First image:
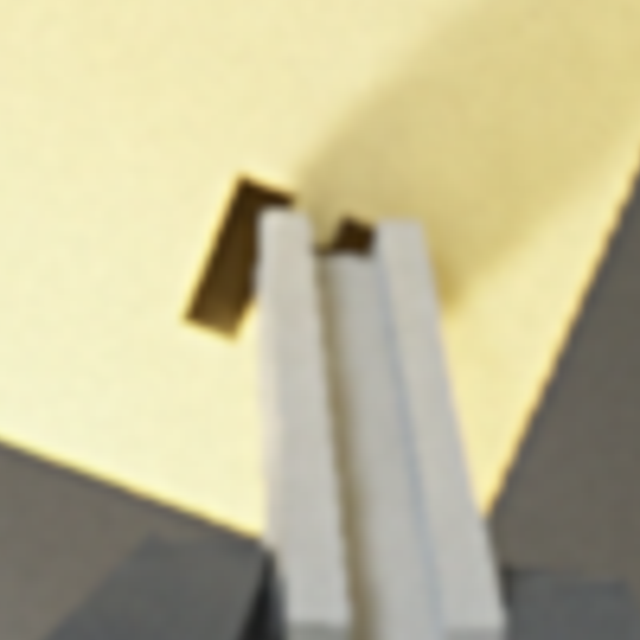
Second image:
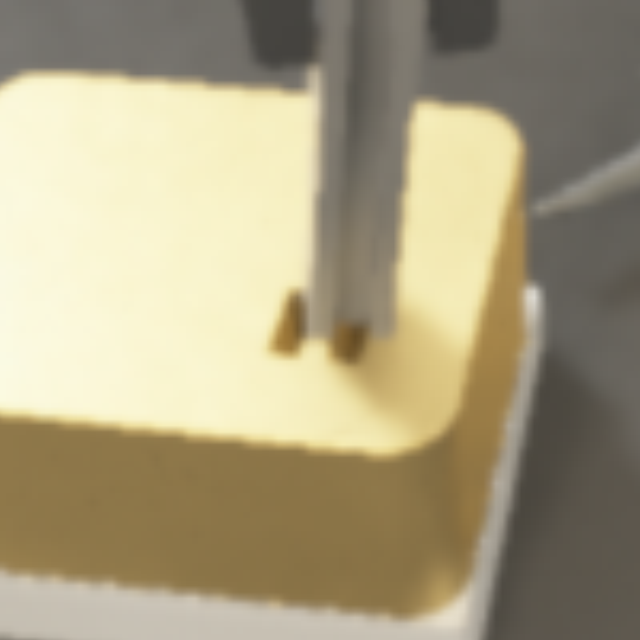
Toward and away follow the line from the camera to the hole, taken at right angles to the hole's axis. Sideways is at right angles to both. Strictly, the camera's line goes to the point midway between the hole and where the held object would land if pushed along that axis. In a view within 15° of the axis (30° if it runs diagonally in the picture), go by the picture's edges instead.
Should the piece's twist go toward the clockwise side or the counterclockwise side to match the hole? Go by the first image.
clockwise

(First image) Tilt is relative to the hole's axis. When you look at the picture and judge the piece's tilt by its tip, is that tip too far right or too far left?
The tip is too far left.

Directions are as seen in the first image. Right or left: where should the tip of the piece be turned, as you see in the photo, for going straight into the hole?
right

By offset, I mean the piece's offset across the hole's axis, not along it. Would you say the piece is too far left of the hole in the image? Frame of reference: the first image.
No

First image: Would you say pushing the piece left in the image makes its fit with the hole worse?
No
